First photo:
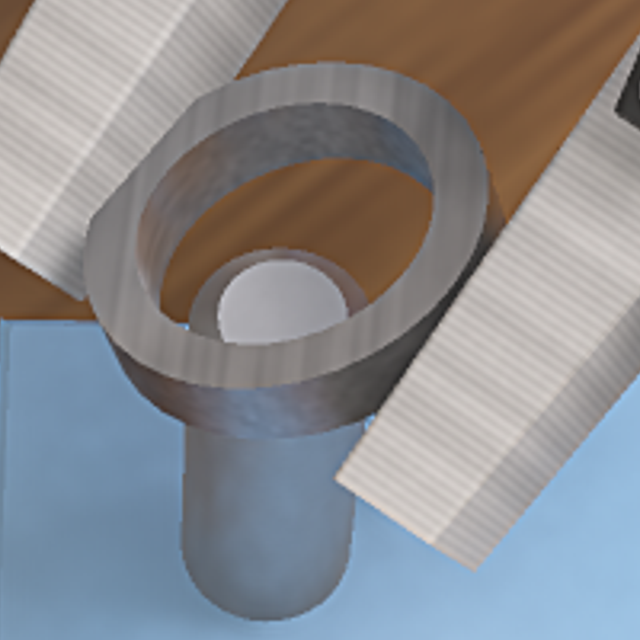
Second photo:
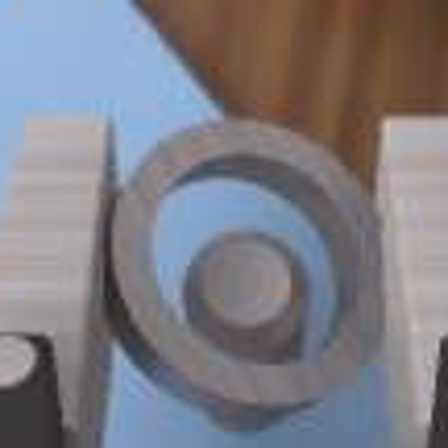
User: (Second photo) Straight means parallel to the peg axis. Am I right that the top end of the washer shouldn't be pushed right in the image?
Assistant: Yes

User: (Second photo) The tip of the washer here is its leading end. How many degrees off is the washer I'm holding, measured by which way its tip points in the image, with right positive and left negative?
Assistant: -21.0°

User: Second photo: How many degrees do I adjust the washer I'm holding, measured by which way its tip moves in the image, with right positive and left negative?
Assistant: 21.0°

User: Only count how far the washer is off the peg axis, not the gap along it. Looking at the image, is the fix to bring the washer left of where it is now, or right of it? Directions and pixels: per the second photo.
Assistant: The fix is to bring it right.

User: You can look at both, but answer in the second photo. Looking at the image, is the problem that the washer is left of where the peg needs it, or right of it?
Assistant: It's left of it.

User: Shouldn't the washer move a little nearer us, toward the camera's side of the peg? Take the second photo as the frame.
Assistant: No

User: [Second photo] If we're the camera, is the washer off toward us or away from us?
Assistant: toward us
